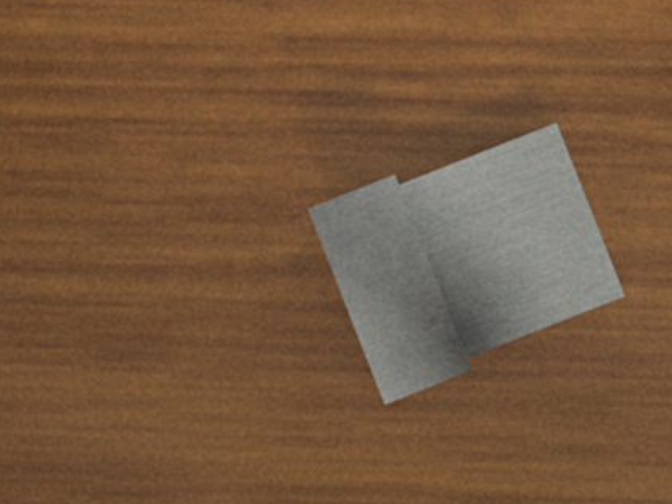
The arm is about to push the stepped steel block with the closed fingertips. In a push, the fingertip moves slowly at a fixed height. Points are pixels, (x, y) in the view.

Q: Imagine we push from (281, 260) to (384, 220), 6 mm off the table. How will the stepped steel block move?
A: It slides, and turns clockwise by about 30° (seen from above).
